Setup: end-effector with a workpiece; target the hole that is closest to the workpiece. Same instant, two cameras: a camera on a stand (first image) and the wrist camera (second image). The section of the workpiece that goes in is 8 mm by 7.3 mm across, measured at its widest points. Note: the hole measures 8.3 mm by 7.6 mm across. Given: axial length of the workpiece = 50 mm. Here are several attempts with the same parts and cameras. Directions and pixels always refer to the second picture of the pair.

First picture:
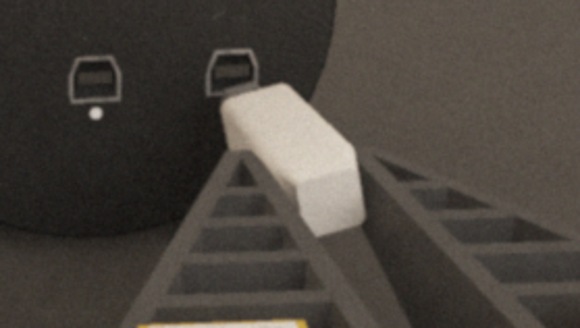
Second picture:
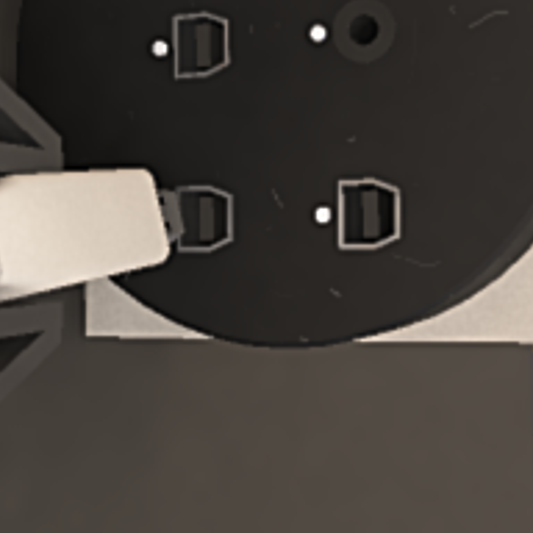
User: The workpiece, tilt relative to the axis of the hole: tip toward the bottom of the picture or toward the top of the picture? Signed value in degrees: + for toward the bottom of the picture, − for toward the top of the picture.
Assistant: -4
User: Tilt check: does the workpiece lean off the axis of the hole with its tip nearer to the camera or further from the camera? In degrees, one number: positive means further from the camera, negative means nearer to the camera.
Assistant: 4
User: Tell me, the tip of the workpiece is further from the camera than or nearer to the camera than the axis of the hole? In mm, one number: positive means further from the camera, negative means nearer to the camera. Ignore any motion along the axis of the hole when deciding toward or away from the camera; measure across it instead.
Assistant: 2.2
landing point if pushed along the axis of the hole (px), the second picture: (190, 219)
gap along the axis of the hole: 10.7 mm

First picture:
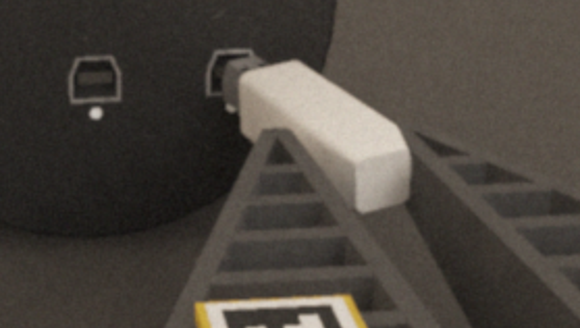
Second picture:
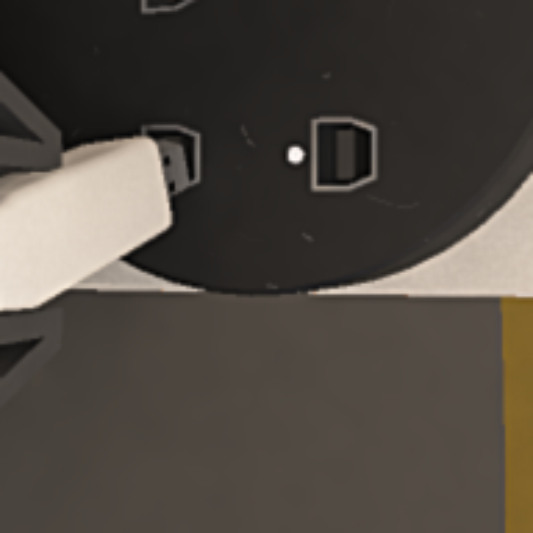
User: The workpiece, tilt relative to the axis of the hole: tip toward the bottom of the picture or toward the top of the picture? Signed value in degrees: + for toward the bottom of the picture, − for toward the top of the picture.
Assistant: -15
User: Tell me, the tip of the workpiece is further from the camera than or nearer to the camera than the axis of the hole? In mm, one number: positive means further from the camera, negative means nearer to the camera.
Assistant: 0.0
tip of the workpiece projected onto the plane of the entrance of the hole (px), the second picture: (168, 168)
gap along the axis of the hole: 1.8 mm

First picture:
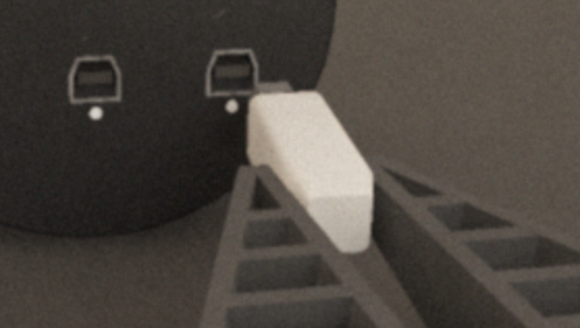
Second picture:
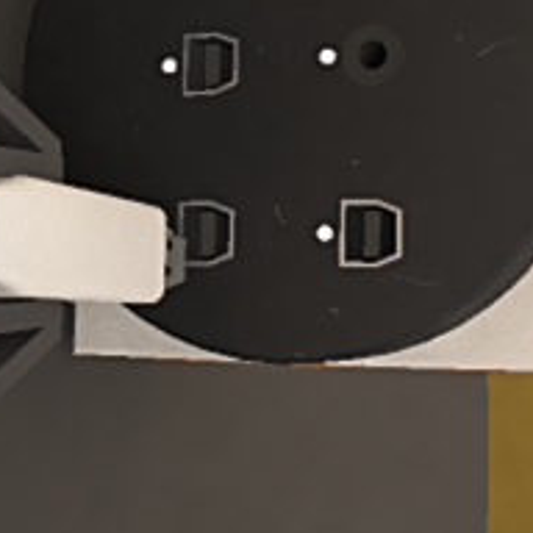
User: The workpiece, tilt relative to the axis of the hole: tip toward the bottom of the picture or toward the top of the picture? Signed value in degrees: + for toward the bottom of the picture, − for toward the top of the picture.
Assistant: 0
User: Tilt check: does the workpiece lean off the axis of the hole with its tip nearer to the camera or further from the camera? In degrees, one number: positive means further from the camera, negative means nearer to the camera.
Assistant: 0
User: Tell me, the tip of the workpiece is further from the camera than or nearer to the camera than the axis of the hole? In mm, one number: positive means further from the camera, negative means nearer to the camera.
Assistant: 0.7
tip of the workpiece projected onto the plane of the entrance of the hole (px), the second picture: (196, 264)
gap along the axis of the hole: 12.5 mm
